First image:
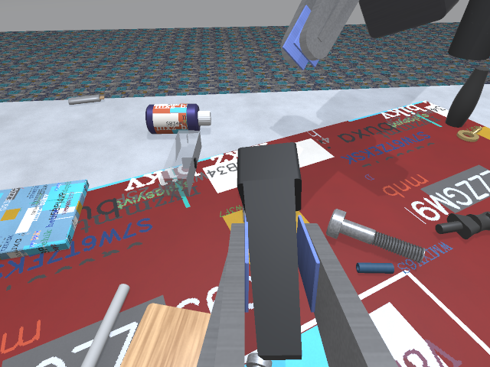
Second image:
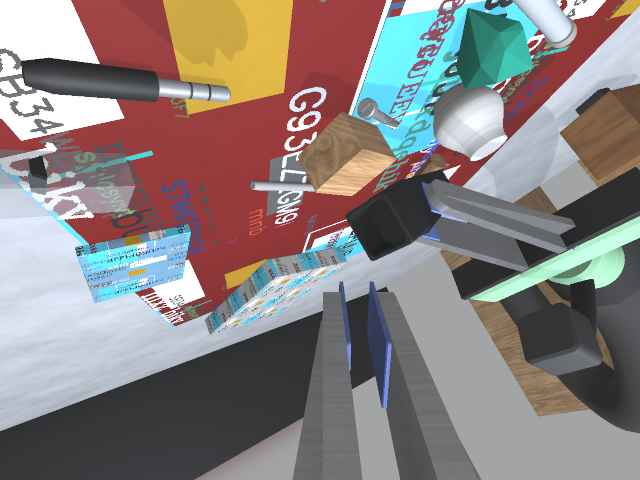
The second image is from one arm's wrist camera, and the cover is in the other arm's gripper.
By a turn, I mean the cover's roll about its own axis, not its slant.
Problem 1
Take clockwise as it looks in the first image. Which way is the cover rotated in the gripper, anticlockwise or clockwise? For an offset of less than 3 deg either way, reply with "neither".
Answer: Anticlockwise
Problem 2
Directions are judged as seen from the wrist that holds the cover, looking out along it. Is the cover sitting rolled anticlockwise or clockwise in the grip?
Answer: Anticlockwise
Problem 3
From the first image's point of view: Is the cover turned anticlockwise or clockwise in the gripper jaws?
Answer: Anticlockwise
